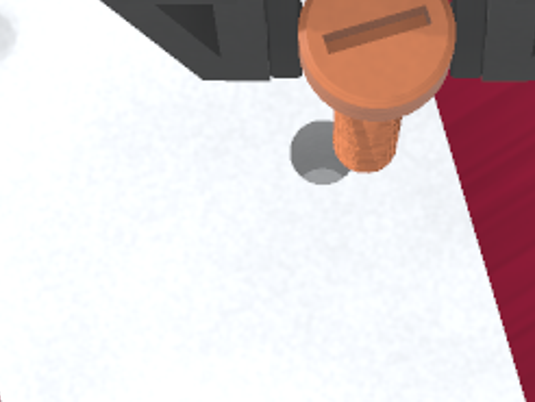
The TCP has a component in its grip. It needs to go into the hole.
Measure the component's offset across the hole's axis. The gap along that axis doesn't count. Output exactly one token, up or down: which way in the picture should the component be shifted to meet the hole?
up
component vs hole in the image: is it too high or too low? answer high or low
low
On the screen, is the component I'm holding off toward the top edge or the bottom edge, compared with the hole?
bottom
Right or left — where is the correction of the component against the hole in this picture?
Left
